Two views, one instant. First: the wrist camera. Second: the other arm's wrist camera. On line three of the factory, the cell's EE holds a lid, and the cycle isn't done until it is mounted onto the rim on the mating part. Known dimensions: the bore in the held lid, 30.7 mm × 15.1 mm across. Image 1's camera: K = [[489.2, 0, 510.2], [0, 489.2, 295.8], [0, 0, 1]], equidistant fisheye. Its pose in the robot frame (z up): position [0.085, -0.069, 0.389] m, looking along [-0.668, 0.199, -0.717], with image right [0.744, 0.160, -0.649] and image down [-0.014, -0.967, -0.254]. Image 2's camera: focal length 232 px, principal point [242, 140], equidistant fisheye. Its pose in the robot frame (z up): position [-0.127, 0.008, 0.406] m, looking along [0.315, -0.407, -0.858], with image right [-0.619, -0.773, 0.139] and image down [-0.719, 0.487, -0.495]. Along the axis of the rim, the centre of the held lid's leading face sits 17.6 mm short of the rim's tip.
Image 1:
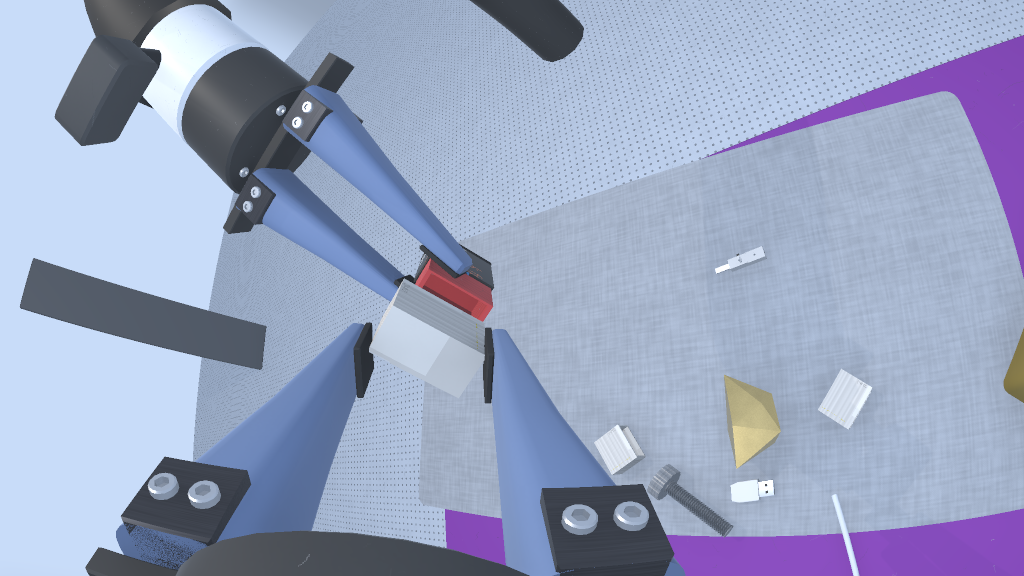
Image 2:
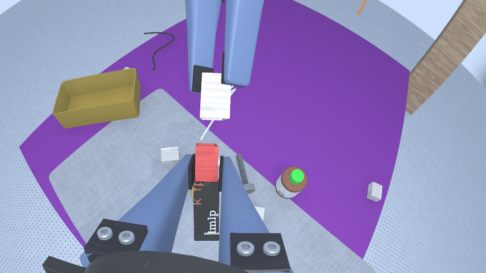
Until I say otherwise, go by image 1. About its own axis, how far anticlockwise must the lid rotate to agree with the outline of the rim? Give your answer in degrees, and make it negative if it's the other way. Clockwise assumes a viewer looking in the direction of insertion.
-1

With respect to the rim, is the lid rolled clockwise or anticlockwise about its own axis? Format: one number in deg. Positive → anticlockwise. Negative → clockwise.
1

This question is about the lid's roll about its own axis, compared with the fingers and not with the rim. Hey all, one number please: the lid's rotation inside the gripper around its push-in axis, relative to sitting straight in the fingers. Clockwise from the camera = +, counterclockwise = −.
28°

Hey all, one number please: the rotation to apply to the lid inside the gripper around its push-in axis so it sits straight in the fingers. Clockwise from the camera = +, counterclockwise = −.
-28°

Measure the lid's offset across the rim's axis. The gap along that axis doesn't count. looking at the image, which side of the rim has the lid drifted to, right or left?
left

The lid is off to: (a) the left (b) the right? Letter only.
a

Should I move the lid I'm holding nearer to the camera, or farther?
I should move it nearer.

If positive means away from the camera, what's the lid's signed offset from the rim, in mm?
+1.5 mm
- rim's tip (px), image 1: [451, 302]
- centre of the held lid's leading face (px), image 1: [432, 320]
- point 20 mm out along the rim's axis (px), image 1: [449, 321]
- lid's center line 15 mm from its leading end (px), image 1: [429, 337]
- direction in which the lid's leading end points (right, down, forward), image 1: [-0.08, -0.33, 0.94]
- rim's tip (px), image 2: [206, 144]
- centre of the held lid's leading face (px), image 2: [213, 119]
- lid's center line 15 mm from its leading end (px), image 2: [214, 97]
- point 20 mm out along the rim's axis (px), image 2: [207, 115]
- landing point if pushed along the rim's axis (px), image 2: [212, 145]
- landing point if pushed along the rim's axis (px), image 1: [435, 304]
